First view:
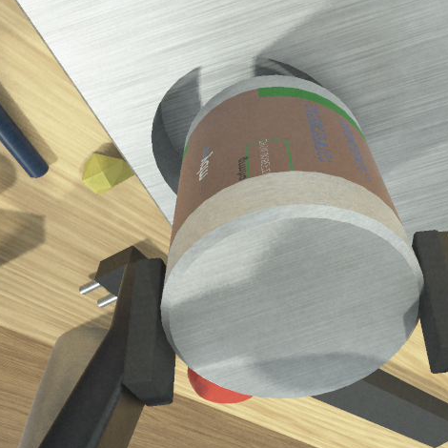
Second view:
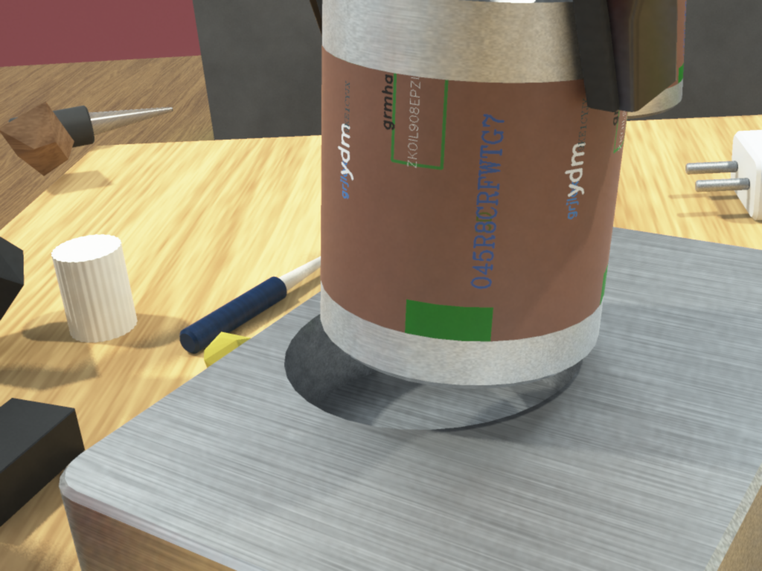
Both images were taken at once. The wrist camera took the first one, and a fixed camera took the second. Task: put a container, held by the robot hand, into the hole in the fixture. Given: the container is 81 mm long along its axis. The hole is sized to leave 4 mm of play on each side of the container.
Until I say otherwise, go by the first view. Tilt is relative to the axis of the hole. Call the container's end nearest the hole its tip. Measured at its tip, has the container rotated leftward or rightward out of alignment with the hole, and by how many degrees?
Leftward, 2.7°
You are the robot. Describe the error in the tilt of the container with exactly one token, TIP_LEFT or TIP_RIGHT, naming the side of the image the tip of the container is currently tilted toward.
TIP_LEFT
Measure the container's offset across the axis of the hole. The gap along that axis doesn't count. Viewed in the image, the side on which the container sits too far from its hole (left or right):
Right
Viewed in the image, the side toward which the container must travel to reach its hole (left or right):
Left
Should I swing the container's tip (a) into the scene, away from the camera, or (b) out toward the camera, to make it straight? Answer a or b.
b
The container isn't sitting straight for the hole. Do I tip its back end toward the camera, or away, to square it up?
Away
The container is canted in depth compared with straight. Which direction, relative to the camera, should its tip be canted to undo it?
Toward the camera
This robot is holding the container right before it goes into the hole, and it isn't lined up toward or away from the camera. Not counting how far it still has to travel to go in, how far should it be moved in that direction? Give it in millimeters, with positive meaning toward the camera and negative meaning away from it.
-1.7 mm
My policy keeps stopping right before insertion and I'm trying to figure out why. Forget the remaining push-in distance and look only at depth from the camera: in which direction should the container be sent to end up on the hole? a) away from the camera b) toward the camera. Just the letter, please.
a
